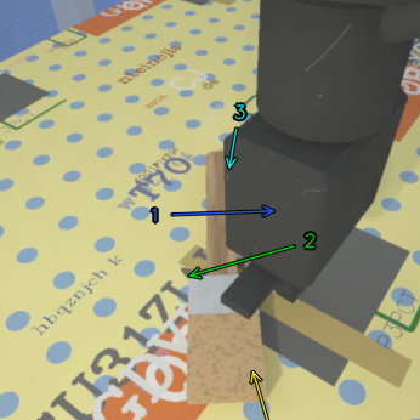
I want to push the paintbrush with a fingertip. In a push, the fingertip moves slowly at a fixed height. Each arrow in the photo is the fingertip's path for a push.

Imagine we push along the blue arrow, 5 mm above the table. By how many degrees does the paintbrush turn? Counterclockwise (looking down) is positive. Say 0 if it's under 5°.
-29

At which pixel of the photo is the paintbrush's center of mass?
(221, 272)

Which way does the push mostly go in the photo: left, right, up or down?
right

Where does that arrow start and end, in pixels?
From (172, 214) to (273, 211)
